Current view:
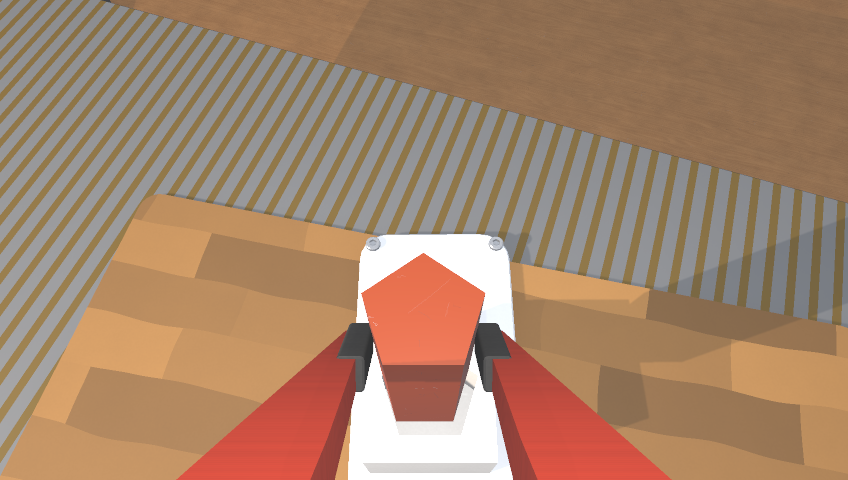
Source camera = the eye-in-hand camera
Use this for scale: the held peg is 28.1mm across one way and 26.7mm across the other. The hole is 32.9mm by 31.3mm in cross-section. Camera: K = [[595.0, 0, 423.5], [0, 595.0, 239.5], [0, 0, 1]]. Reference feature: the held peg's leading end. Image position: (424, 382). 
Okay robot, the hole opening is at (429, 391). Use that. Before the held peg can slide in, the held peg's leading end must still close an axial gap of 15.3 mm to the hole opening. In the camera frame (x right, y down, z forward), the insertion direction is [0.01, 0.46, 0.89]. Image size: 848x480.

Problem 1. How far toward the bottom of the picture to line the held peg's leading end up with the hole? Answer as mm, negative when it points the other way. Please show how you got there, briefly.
Tip at (424, 382), hole at (429, 391)
Gap along the axis ≈ 15.3 mm
Pushed straight in, it lands at (424, 393)
Its miss has a component of 2.1 px toward the bottom of the picture
Scale that way ≈ 2.99 px/mm
Offset = 2.1 / 2.99 = 0.7 mm
Answer: -0.7
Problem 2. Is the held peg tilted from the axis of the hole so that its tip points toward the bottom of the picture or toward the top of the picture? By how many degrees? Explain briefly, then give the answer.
Tip at (424, 382)
50 mm back along its center line: (423, 328)
If it were straight, that would be at (423, 329)
The difference has a component of 0.2 px toward the top of the picture
At about 4.01 px/mm, that's 0.2 / 4.01 = 0.0 mm
Its upper end leans asin(0.0 / 50) = 0° that way
Answer: 0°
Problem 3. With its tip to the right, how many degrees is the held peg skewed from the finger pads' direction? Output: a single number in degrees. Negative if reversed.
0
